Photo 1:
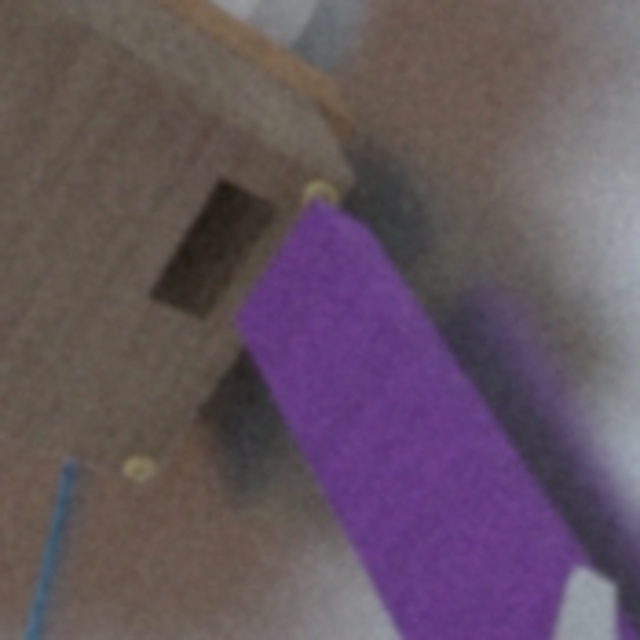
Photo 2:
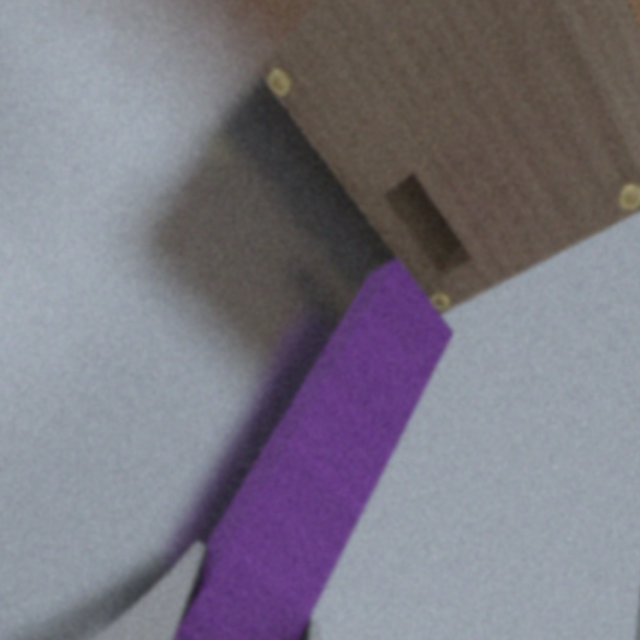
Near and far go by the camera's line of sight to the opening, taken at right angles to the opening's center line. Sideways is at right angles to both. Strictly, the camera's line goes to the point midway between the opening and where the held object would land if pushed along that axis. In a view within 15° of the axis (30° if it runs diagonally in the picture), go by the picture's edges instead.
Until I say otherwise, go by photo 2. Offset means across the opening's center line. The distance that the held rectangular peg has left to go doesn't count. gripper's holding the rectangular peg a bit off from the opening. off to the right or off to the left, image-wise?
to the right
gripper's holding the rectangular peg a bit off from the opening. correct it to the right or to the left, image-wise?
to the left
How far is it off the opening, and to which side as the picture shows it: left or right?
7 mm to the right
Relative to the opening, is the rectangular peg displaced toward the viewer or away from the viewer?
Away from the viewer
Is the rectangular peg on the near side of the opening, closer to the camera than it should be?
No
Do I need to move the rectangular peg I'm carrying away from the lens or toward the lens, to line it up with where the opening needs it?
I need to move it toward the lens.
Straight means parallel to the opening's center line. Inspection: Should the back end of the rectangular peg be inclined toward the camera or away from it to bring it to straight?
The back end should be inclined 4° toward the camera.
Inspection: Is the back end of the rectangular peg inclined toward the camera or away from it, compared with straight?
The back end is inclined 4° away from the camera.
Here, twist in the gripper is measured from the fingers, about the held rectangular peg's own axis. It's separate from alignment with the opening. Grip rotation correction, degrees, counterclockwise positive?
+12°
